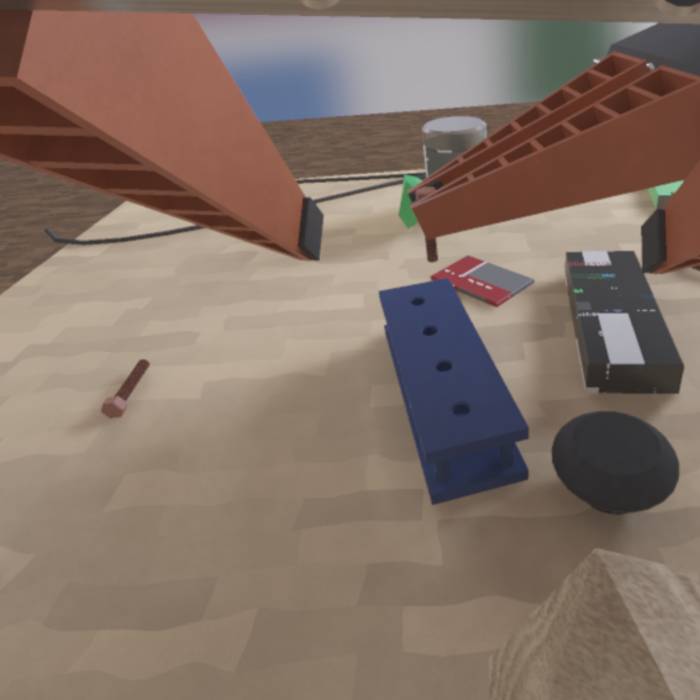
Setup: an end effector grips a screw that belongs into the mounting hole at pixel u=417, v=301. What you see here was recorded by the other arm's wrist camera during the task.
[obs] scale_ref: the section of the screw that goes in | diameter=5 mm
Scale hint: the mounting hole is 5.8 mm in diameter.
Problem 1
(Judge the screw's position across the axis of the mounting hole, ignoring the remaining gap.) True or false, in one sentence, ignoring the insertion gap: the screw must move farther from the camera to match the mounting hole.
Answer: False, it must not move farther from the camera.
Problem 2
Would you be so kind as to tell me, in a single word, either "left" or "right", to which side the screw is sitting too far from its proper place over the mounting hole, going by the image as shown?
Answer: right
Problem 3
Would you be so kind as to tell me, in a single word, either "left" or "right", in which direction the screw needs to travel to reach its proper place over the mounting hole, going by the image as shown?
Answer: left
